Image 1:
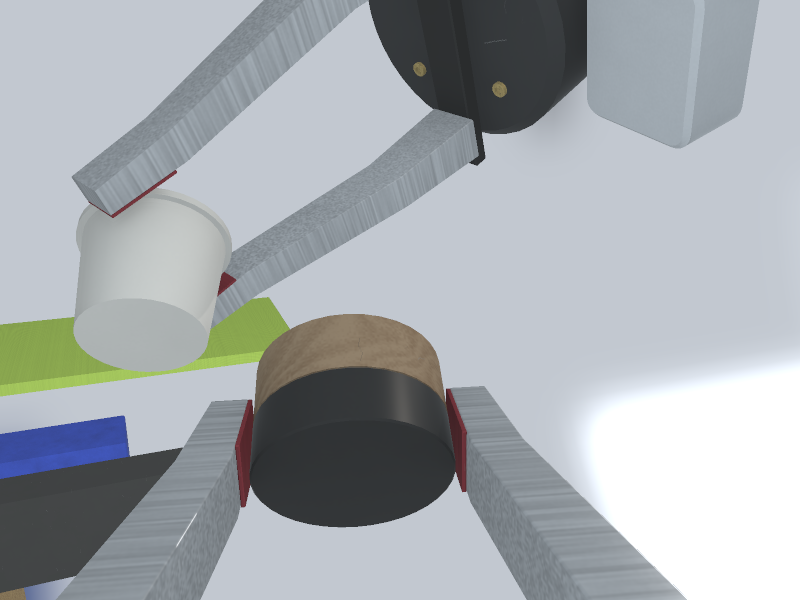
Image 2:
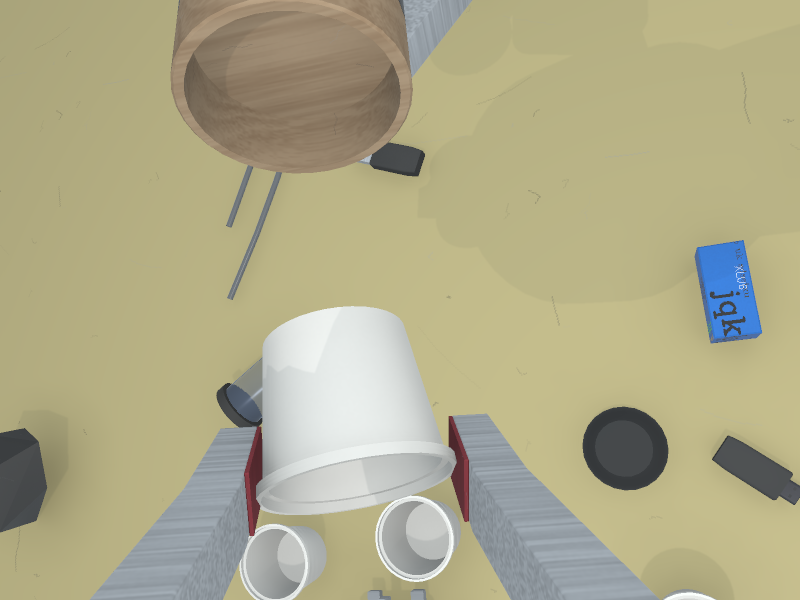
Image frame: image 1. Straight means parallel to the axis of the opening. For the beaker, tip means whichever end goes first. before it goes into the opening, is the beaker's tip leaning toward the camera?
no
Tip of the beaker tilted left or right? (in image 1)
Right
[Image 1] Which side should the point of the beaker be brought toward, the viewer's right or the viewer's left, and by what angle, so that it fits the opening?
The viewer's left, 2°
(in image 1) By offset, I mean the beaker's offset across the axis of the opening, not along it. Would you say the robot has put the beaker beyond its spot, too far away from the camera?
Yes
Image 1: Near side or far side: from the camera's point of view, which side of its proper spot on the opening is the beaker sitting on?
Far side
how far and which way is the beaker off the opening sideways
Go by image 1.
44.2 mm left
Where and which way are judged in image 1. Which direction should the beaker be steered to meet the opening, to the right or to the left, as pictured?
It should be steered to the right.
